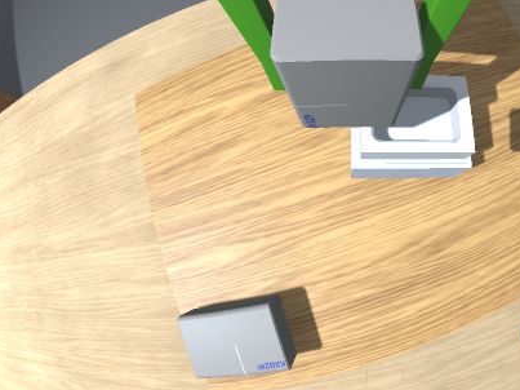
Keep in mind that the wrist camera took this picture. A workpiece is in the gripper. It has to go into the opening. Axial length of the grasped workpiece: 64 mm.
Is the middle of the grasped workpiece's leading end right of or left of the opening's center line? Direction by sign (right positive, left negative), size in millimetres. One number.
-34.7
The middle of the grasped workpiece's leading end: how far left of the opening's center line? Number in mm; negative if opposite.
34.7
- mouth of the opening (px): (418, 111)
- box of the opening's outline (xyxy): [372, 84, 462, 140]
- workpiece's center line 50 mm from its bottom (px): (347, 42)
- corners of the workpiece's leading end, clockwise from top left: (304, 76), (390, 75), (393, 125), (302, 126)
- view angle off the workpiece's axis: 23°
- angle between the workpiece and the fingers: 17°
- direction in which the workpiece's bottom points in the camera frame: [0.05, 0.20, 0.98]
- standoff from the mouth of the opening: 8.3 mm
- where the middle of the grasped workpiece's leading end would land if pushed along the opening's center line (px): (347, 106)
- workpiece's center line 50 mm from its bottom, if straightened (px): (347, 42)
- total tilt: 0°
